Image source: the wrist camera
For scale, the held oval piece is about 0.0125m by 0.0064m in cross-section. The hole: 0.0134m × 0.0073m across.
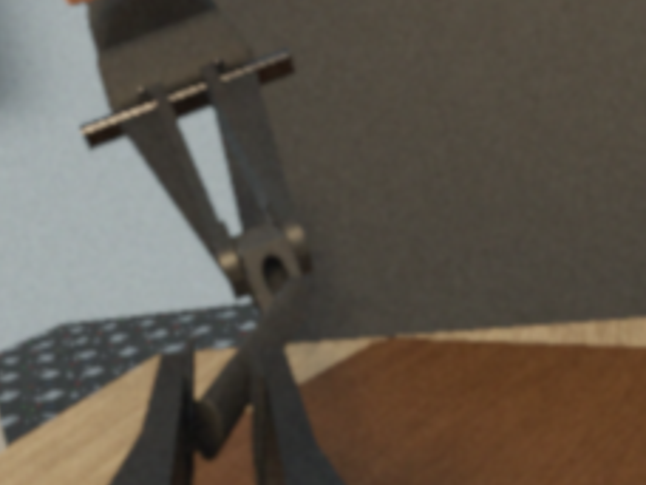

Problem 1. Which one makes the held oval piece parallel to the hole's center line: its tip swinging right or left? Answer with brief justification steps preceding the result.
Tip at (297, 298)
50 mm back along its center line: (228, 398)
If it were straight, that would be at (351, 365)
The difference has a component of 116.8 px left
At about 5.35 px/mm, that's 116.8 / 5.35 = 21.8 mm
Its tail end leans asin(21.8 / 50) = 26° that way, so its tip points right
Answer: left
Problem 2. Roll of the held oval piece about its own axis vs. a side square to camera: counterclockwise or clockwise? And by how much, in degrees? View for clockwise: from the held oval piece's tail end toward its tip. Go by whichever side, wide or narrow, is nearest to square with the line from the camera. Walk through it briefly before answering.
Across its tip, its midline runs from (286, 296) to (308, 299)
Square to the camera, that would run from (288, 291) to (306, 304)
So it's rolled about 31° counterclockwise
Answer: counterclockwise, 31°
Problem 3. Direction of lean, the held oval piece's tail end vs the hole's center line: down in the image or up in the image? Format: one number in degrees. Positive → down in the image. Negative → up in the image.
+9
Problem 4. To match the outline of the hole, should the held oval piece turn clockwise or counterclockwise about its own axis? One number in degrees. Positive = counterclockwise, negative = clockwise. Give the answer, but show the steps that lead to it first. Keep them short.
Across its tip, its midline runs from (286, 296) to (308, 299)
Matched to the hole, that would run from (287, 300) to (307, 295)
So it's rolled about 20° clockwise
Answer: +20
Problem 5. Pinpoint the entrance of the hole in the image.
(276, 276)
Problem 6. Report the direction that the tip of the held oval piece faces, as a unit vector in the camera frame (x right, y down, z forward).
[0.36, -0.27, 0.89]
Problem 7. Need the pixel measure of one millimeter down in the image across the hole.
3.5
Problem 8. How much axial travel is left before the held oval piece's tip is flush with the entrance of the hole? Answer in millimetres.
Hard to tell from this far: roughly 14 to 35 mm. A closer look would settle it.
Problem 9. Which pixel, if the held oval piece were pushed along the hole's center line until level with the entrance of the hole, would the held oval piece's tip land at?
(281, 278)
